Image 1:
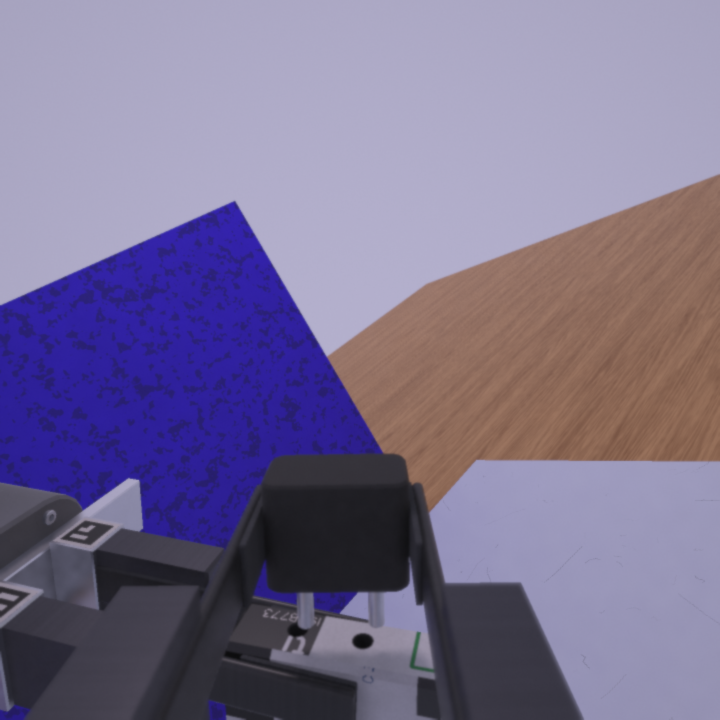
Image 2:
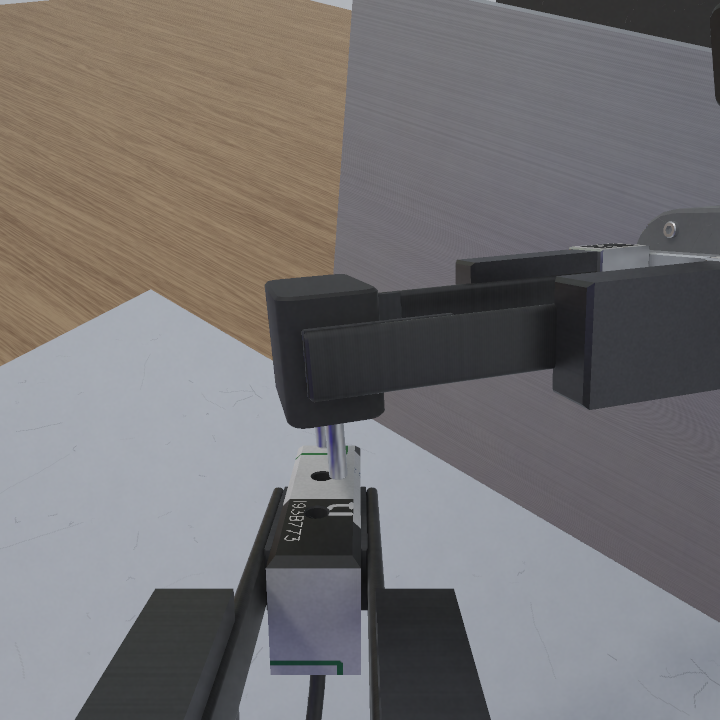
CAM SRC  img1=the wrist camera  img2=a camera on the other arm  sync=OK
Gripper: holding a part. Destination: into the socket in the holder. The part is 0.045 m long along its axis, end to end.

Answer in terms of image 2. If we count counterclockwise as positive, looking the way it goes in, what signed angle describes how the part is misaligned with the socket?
14°
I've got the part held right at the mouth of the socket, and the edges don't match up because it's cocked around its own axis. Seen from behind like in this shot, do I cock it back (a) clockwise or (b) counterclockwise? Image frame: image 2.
a
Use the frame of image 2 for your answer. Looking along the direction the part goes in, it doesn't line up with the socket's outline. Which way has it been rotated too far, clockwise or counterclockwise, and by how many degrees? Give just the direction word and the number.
counterclockwise 14
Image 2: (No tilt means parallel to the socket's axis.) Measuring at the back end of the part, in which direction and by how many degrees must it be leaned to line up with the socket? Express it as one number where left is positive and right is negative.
-4°
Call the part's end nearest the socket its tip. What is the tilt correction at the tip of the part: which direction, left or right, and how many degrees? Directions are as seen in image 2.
Left, 4°
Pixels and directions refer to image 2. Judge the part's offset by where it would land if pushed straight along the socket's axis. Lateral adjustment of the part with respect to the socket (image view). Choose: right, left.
Left
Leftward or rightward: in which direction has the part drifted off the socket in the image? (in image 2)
Rightward
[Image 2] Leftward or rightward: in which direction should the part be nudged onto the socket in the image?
Leftward
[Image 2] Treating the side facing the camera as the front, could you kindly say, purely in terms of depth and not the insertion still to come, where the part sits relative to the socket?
Behind it
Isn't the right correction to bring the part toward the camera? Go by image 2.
Yes
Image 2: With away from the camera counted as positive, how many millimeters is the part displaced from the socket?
4.2 mm
